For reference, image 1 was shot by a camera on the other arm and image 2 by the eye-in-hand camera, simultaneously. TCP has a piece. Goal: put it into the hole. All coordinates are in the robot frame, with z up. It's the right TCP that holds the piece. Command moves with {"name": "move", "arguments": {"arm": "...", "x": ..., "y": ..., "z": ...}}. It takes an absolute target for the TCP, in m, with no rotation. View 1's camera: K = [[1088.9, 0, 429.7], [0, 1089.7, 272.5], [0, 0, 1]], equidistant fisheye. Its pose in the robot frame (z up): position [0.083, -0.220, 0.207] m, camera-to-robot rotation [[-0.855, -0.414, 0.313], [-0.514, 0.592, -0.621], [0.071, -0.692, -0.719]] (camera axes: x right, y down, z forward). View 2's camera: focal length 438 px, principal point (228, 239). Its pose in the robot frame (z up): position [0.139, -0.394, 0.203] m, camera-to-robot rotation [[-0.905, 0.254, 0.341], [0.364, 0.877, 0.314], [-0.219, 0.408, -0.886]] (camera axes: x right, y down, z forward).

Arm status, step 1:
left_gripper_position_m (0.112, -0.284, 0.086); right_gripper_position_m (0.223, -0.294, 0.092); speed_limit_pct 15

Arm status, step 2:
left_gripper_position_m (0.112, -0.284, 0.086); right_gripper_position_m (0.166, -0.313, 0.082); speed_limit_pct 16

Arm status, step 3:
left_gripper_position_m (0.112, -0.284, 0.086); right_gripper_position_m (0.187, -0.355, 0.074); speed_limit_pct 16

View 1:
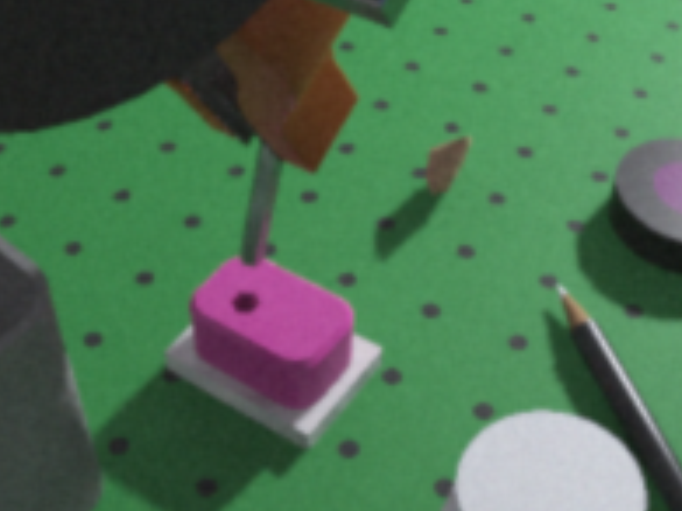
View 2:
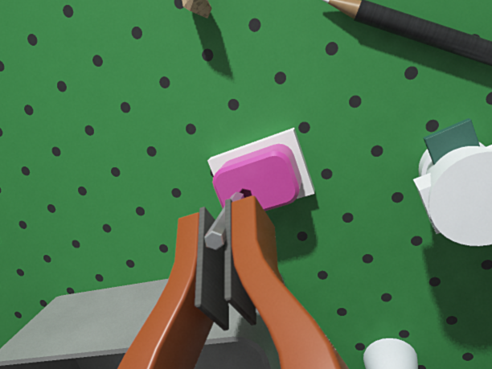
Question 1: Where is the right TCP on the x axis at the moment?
0.187 m

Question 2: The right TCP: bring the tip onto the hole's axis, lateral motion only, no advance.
{"name": "move", "arguments": {"arm": "right", "x": 0.187, "y": -0.352, "z": 0.074}}

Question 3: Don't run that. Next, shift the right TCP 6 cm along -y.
{"name": "move", "arguments": {"arm": "right", "x": 0.187, "y": -0.415, "z": 0.074}}

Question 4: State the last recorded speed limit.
16%
